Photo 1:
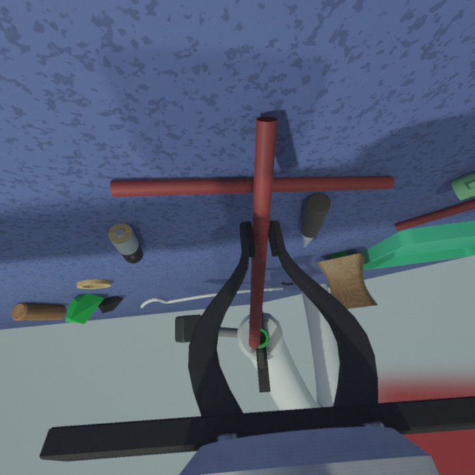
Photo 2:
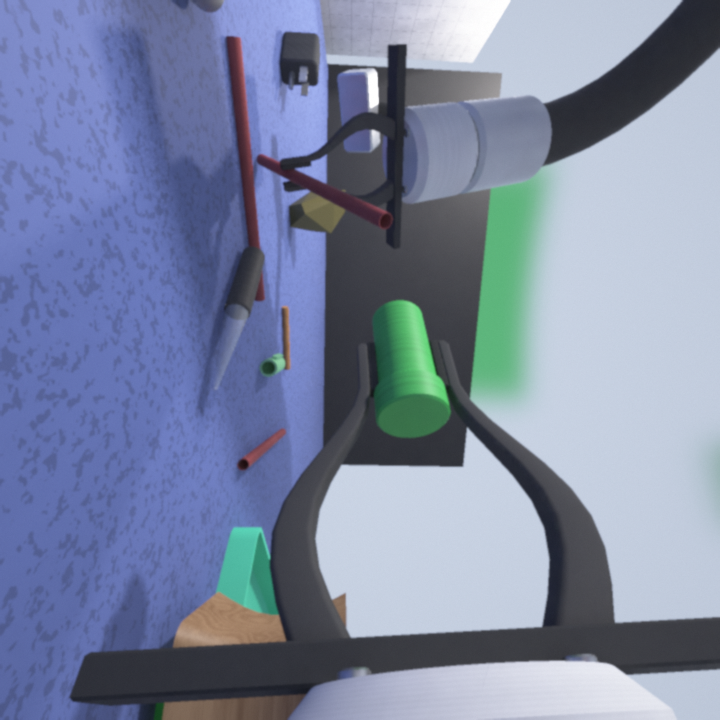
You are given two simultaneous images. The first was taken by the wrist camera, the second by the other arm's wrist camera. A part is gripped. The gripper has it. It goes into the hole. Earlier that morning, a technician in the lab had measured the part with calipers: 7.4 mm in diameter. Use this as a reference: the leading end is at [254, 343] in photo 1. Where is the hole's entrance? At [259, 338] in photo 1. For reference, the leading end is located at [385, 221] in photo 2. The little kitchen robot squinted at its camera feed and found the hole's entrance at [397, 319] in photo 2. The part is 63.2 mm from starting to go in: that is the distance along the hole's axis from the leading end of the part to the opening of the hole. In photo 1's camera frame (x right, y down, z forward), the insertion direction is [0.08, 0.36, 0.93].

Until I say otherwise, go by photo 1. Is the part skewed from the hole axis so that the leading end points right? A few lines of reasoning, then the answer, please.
Leading end at [254, 343]
50 mm back along its center line: [256, 297]
If it were straight, that would be at [251, 348]
The difference has a component of 6.2 px right
At about 1.86 px/mm, that's 6.2 / 1.86 = 3.3 mm
Its back end leans asin(3.3 / 50) = 4° that way, so its leading end points left
So: No

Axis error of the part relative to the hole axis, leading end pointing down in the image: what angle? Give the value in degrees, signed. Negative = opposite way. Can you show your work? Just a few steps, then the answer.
Leading end at [254, 343]
50 mm back along its center line: [256, 297]
If it were straight, that would be at [251, 348]
The difference has a component of 51.4 px up in the image
At about 1.97 px/mm, that's 51.4 / 1.97 = 26.1 mm
Its back end leans asin(26.1 / 50) = 31° that way, so its leading end points down in the image
So: 31

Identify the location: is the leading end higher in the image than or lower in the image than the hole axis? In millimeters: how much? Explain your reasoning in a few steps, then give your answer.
Leading end at [254, 343], hole at [259, 338]
Gap along the axis ≈ 63.2 mm
Pushed straight in, it lands at [256, 340]
Its miss has a component of 2.0 px down in the image
Scale that way ≈ 1.18 px/mm
Offset = 2.0 / 1.18 = 1.7 mm
So: Lower, 1.7 mm
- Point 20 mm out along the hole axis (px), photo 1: [259, 338]
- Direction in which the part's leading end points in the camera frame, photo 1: [0.01, 0.79, 0.61]
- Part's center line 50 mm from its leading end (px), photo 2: [330, 193]
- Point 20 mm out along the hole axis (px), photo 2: [391, 284]
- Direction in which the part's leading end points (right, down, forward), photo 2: [0.55, 0.51, -0.66]
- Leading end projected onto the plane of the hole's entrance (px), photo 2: [402, 311]

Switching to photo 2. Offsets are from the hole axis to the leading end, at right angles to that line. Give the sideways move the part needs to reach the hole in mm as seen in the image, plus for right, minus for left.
-2.1 mm

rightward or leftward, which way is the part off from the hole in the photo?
rightward
